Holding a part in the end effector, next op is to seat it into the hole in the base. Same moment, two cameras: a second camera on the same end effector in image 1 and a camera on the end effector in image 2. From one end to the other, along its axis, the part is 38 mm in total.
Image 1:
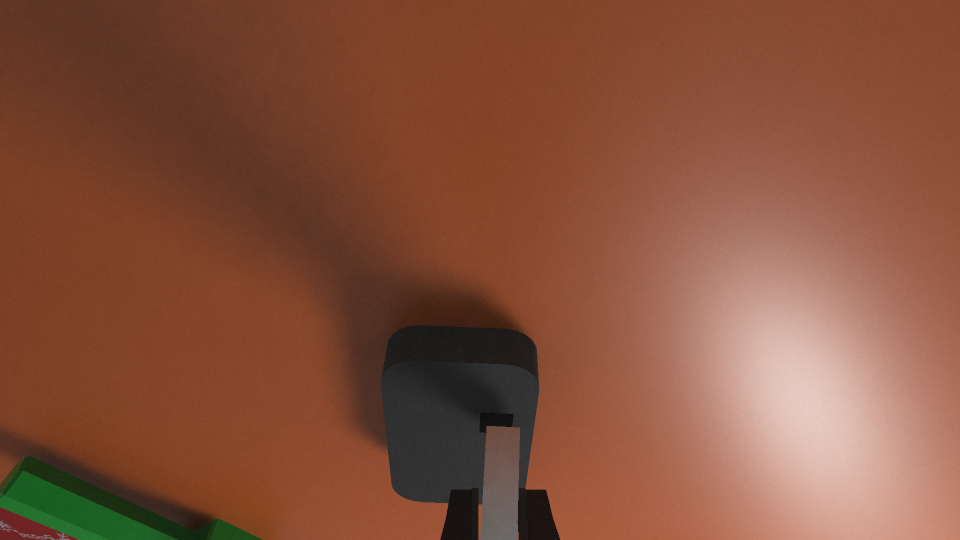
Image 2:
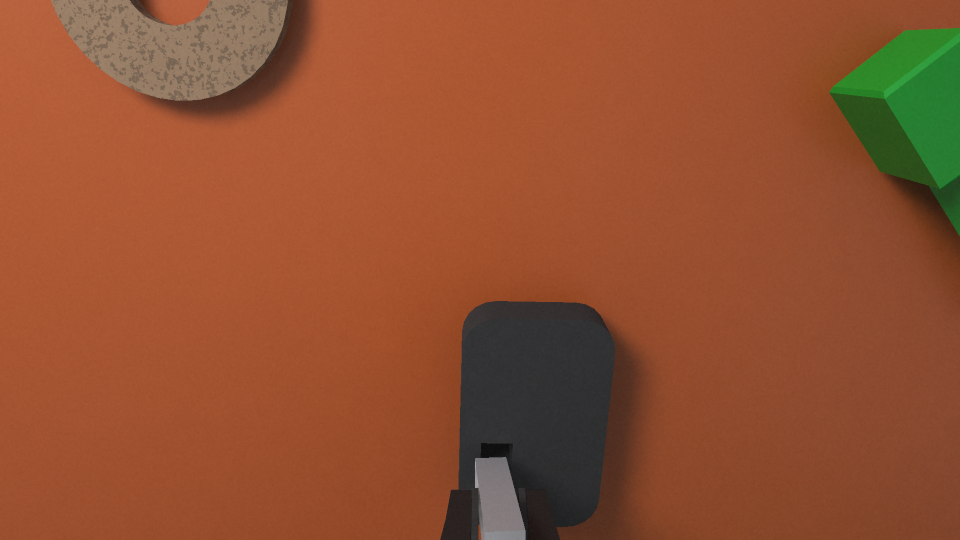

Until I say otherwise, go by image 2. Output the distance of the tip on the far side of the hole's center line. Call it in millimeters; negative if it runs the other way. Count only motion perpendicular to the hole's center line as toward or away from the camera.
2

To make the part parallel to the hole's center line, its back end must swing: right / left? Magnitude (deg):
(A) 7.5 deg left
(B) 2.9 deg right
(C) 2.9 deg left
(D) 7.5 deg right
C

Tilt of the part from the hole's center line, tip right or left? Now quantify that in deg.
left, 2.9 deg

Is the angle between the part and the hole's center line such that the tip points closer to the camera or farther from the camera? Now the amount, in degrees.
farther, 13.5 deg
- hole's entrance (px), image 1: (496, 423)
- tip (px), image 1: (503, 433)
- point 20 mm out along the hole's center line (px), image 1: (495, 495)
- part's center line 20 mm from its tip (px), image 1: (499, 516)
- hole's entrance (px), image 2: (496, 456)
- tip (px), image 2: (490, 472)
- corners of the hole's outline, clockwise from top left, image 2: (481, 443), (513, 443), (511, 470), (480, 470)
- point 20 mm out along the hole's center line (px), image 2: (500, 508)
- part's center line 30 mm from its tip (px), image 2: (501, 530)
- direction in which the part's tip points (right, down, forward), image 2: [-0.06, -0.09, 0.99]
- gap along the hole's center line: 4 mm
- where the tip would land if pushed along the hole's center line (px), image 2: (489, 462)
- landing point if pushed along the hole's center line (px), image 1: (503, 419)

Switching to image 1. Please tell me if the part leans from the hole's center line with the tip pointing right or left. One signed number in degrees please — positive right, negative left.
2.2

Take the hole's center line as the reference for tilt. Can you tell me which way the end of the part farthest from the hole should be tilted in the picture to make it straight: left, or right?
Right
